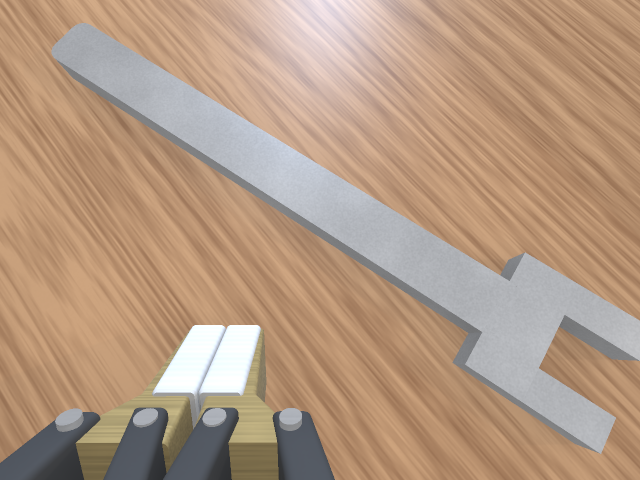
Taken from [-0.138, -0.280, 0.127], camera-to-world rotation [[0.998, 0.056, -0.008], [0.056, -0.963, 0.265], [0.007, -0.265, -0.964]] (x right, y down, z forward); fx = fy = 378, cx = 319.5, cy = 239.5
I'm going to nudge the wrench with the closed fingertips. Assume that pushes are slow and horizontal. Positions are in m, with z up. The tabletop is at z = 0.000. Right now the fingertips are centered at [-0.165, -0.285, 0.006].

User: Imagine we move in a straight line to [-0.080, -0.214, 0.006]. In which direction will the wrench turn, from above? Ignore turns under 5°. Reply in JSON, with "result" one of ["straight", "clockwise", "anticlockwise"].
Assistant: {"result": "anticlockwise"}

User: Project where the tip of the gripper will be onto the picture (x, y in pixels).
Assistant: [492, 162]

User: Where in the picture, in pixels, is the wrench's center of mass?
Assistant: [335, 212]

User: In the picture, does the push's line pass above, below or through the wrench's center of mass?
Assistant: Below it
